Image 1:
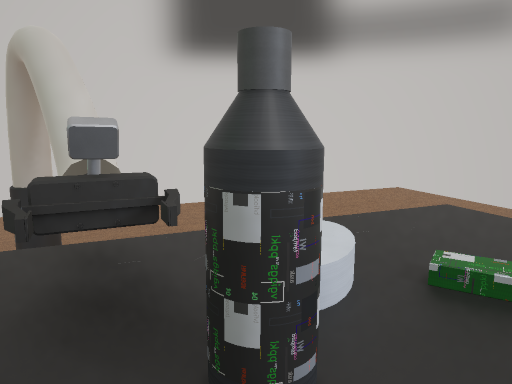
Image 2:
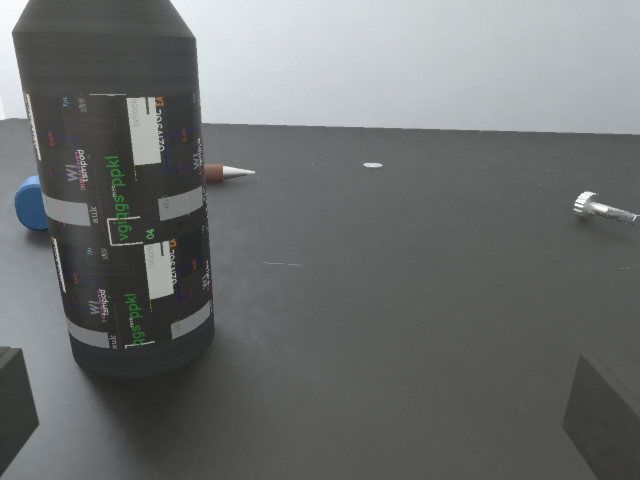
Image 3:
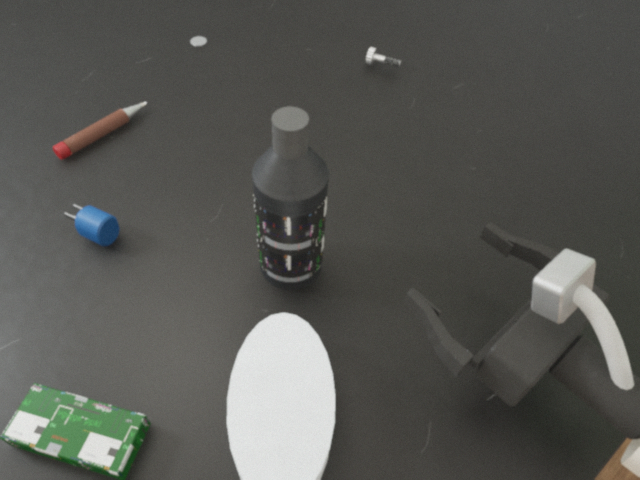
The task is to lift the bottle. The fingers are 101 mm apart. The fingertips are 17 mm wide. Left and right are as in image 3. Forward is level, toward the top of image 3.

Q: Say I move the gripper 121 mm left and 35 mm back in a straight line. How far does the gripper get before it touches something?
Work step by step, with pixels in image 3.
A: Path of the gripper's tip: [448, 260] to [313, 291]
Height above the table: 70 mm to 70 mm
Nothing is in the way.
Answer: All the way
